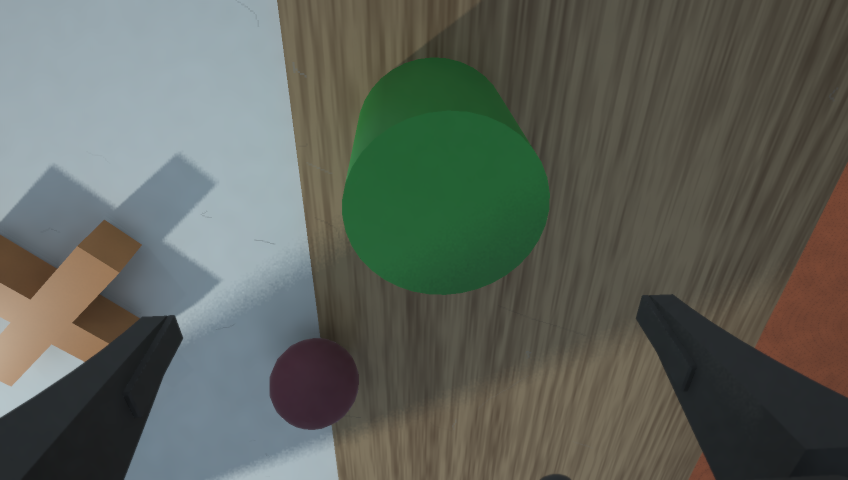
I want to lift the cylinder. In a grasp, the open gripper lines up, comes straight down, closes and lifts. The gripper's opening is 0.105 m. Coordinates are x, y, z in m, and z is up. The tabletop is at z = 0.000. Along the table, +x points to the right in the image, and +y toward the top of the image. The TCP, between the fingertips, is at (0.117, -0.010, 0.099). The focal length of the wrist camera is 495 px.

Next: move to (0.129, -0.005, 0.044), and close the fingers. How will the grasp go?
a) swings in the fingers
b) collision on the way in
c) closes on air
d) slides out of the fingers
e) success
e

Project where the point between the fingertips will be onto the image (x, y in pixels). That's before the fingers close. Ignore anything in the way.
(447, 186)

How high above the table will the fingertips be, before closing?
0.044 m

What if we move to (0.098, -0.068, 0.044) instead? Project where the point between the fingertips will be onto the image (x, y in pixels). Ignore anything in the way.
(361, 336)

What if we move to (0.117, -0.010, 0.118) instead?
(414, 377)
